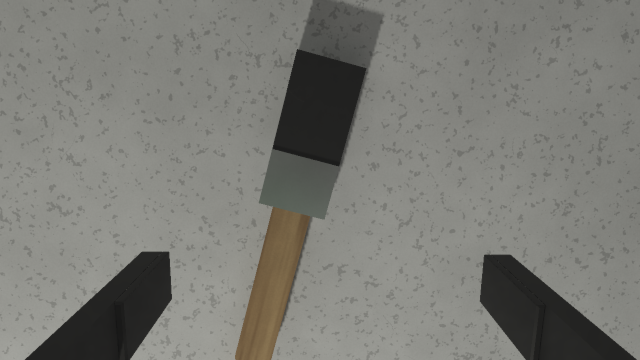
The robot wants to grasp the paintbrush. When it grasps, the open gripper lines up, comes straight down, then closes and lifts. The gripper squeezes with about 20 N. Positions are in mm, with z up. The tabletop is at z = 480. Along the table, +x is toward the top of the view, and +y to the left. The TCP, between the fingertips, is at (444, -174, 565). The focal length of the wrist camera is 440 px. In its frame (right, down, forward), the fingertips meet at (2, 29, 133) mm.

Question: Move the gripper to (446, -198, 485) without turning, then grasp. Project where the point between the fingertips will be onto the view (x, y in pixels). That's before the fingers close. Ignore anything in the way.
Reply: (372, 204)

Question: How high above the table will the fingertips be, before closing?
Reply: 5 mm

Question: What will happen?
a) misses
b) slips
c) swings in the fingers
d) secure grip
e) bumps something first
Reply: e

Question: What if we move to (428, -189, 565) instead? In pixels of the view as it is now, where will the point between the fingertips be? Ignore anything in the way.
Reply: (376, 322)

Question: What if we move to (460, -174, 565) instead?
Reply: (327, 225)

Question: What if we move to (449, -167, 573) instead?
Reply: (304, 271)

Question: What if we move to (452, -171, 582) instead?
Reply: (318, 274)

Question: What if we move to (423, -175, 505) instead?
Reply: (325, 264)

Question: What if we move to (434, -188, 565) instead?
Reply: (373, 305)

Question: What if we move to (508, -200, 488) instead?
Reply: (381, 70)
